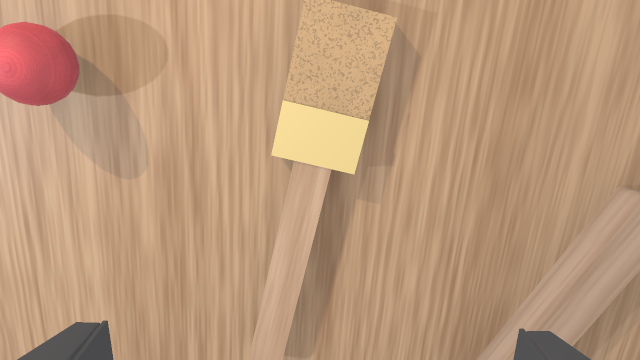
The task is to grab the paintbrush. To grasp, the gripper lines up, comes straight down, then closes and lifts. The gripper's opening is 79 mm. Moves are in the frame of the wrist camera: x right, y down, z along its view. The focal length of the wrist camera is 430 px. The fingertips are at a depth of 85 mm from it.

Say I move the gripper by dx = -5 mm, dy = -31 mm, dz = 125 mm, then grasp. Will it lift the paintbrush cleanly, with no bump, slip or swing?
Yes

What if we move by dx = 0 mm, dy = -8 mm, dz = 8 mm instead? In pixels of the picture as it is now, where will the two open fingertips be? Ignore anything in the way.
(131, 302) and (494, 309)
